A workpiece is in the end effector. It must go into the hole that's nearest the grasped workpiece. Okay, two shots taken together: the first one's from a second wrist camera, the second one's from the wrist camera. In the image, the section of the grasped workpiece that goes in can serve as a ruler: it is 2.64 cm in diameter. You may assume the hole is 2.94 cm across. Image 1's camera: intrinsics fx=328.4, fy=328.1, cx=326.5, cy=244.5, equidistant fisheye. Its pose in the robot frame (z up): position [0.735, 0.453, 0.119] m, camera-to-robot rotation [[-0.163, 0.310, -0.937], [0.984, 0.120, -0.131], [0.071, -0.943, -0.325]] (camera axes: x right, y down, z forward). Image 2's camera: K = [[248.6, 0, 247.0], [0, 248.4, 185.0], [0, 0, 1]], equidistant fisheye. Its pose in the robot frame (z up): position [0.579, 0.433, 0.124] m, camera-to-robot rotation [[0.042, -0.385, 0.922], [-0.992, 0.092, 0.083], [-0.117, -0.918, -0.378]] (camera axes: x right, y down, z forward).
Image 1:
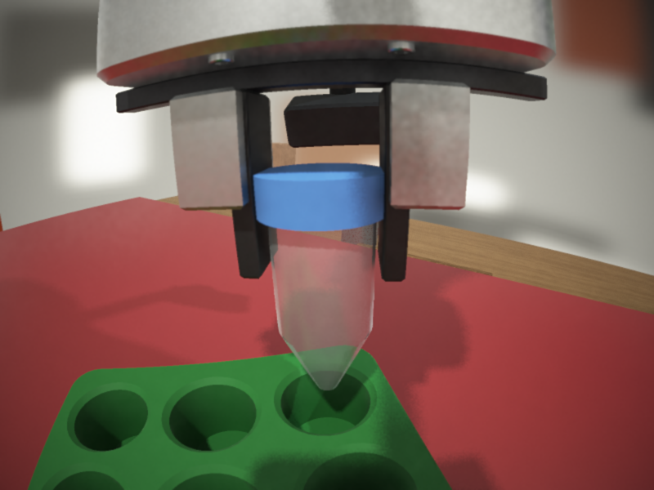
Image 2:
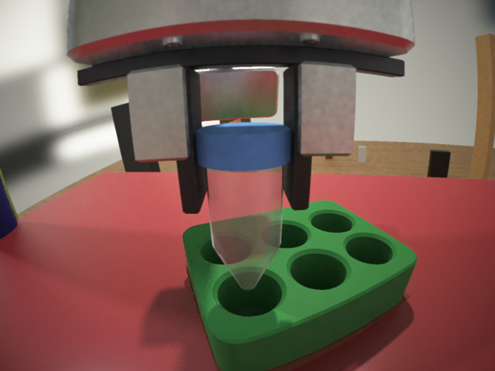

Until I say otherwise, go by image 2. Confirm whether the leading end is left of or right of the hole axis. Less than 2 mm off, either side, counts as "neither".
neither
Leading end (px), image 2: [248, 284]
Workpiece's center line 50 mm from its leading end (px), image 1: [322, 234]
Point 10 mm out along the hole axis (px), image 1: [324, 373]

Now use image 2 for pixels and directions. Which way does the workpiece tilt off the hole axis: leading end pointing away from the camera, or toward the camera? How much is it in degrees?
0 degrees
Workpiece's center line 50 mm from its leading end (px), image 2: [244, 174]
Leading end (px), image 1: [327, 383]

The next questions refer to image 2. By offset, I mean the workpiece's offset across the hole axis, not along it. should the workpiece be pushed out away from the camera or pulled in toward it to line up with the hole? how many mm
pushed out away from the camera, 1.6 mm

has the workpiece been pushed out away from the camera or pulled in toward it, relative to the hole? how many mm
pulled in toward the camera, 1.6 mm
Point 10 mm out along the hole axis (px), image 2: [249, 272]
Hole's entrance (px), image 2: [249, 289]
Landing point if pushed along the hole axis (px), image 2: [248, 291]
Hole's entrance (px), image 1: [325, 395]

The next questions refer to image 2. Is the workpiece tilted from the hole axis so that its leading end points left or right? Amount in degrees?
0 degrees
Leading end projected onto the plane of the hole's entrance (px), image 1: [327, 392]

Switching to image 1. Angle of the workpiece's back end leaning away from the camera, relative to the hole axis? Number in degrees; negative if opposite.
0
